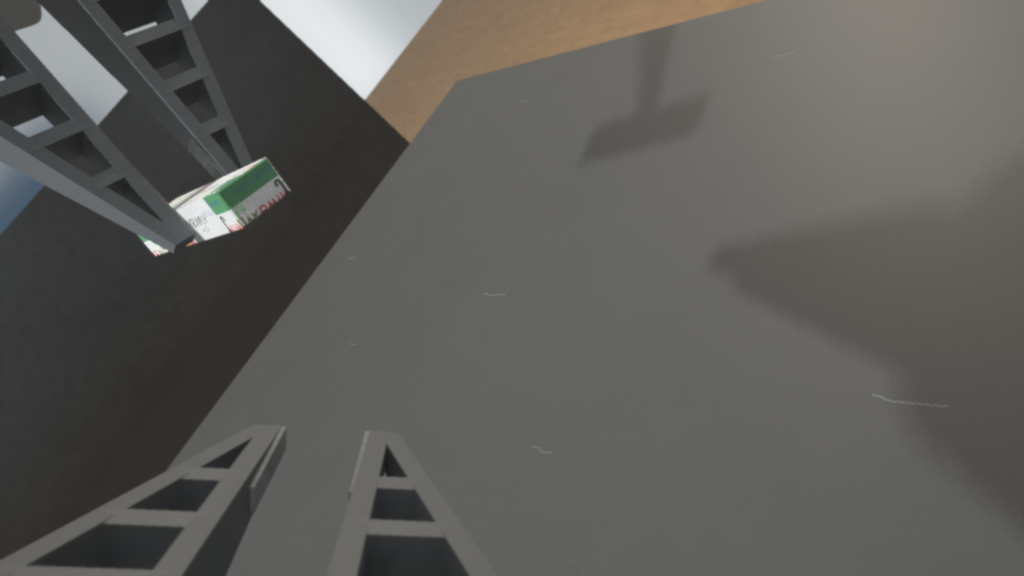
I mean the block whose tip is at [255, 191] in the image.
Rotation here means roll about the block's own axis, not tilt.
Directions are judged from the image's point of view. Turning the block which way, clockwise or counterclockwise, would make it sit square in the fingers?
clockwise

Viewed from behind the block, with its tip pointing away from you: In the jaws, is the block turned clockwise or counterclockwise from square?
clockwise

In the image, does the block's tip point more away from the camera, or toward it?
toward
